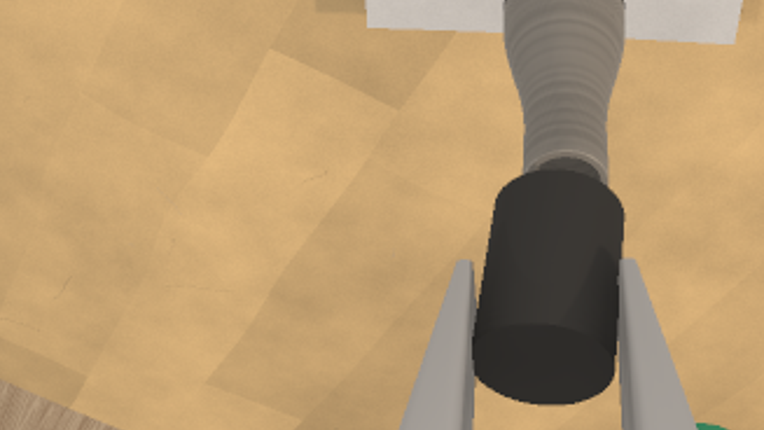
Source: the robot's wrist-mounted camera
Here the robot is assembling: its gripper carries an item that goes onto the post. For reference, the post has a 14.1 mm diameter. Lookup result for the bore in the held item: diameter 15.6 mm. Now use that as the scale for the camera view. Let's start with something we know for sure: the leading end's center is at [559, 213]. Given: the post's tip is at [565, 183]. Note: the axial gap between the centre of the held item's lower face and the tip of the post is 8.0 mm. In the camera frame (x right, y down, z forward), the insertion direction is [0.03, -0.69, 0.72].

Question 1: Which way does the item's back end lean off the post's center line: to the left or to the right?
left
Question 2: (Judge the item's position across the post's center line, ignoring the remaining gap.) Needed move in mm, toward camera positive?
-1.1 mm
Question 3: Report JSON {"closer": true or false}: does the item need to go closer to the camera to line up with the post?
{"closer": false}
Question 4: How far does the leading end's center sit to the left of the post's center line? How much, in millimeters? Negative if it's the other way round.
1.1
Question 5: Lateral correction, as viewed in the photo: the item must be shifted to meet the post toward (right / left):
Right
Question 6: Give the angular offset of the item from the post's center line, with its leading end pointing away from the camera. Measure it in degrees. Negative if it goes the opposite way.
-3.0
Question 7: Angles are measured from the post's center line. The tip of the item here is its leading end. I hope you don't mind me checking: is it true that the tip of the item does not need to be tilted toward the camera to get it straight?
Yes
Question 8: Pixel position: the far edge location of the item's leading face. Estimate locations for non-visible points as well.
[559, 255]
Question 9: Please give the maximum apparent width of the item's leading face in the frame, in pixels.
130 px
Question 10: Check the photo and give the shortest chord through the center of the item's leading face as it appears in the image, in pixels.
87 px
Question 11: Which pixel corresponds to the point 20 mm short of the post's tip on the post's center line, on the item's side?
[566, 275]
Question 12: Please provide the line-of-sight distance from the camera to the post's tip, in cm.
17.6 cm
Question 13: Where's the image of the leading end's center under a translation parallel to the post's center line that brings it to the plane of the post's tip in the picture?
[559, 178]
